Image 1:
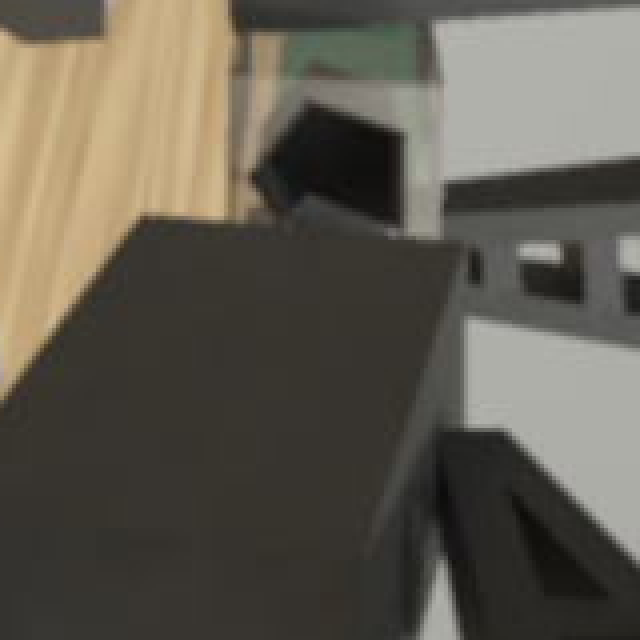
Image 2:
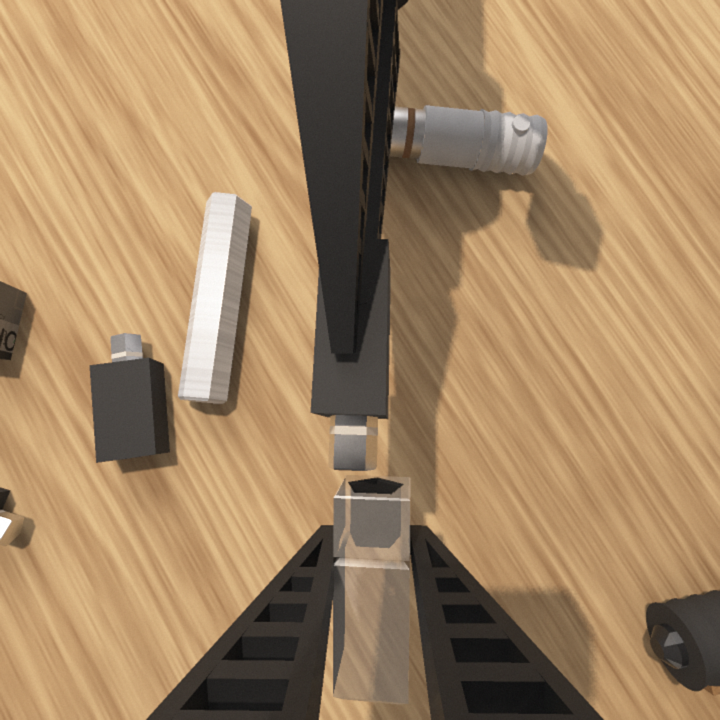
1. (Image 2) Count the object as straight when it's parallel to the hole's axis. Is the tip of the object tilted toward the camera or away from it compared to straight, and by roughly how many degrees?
Toward the camera, 10.8°

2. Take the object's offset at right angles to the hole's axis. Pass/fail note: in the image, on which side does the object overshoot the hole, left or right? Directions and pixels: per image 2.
Left

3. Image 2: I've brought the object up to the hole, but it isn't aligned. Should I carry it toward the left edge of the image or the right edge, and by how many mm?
The right edge, 5.6 mm

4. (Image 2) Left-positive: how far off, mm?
5.6 mm
